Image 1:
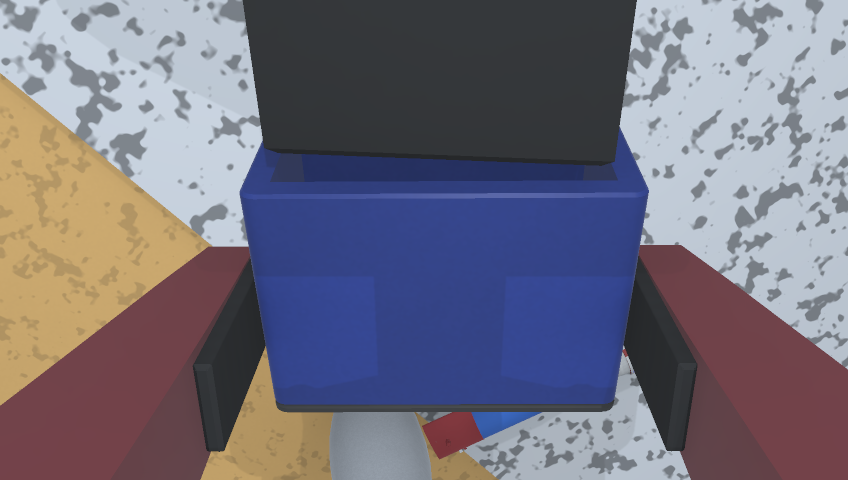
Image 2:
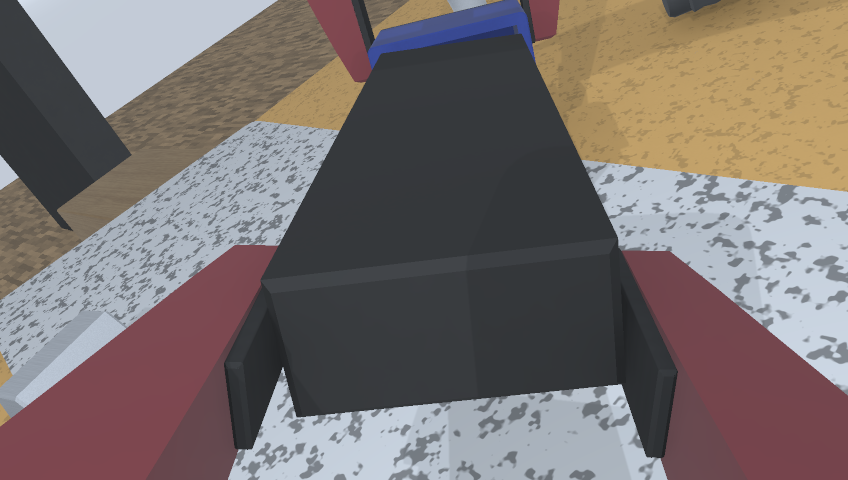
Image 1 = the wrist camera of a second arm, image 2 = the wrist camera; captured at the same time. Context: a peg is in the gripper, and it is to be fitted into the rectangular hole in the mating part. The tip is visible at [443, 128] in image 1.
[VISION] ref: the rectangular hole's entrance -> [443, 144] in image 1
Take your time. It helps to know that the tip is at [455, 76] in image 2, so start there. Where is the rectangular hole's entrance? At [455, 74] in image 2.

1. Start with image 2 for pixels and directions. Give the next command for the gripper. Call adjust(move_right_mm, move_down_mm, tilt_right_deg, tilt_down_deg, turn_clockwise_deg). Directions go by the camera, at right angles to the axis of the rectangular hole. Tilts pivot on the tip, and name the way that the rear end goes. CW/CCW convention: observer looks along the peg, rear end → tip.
adjust(0.0, -0.1, 0, 0, -5)
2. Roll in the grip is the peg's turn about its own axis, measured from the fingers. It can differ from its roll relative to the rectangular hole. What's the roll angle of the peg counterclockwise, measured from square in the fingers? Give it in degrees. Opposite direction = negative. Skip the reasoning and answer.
9
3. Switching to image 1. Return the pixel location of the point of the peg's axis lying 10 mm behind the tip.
[443, 49]
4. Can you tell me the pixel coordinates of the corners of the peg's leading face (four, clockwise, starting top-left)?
[311, 97], [590, 106], [601, 165], [278, 153]
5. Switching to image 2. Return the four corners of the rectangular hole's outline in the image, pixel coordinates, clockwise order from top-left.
[379, 57], [516, 24], [529, 90], [396, 121]
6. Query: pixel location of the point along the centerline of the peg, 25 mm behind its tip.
[454, 96]
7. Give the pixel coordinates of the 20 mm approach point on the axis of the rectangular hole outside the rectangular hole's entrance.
[454, 90]
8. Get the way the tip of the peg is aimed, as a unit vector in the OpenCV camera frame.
[0.03, -0.40, 0.92]
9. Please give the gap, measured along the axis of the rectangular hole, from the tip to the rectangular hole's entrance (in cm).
0.20
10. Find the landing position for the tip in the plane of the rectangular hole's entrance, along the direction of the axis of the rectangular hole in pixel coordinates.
[455, 74]
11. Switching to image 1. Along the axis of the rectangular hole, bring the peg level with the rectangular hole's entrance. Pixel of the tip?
[443, 143]
